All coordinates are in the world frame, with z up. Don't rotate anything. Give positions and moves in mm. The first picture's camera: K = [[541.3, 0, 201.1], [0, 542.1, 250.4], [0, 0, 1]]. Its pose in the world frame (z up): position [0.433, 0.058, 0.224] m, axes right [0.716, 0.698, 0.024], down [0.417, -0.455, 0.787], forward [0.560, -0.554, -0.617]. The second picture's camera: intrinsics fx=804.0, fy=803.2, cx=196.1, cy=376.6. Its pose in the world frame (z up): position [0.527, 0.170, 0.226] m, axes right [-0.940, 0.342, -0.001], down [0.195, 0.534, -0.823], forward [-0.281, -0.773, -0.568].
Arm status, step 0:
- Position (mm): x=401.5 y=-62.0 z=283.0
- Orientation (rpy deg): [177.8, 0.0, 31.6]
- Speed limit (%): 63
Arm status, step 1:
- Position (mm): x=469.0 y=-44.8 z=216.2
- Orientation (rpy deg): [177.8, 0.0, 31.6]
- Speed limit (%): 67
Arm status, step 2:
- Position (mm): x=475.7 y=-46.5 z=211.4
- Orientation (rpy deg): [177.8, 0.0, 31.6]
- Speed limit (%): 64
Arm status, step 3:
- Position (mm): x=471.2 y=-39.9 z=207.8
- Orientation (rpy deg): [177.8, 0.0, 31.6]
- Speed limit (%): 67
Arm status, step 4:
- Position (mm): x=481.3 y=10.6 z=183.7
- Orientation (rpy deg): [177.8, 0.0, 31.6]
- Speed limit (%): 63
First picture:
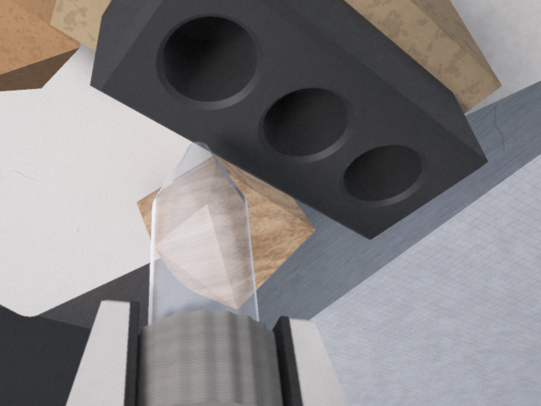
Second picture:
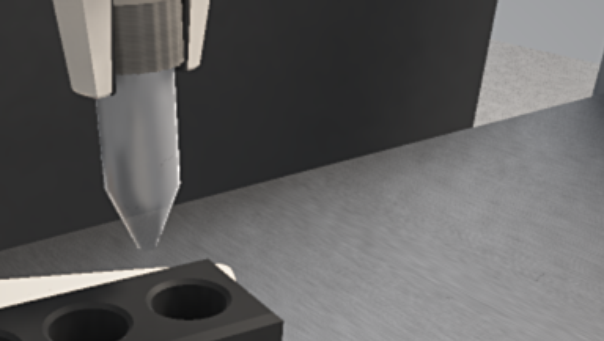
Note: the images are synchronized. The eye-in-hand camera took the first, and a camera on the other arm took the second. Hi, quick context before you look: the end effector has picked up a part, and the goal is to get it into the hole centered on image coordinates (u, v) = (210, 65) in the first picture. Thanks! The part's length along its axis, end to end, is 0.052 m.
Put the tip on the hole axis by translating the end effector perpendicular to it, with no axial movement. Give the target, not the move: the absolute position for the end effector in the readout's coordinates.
x=474.9 y=20.6 z=183.7
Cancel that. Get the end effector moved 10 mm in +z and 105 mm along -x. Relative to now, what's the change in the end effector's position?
x=-105.0 y=0.0 z=10.0
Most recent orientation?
[177.8, 0.0, 31.6]
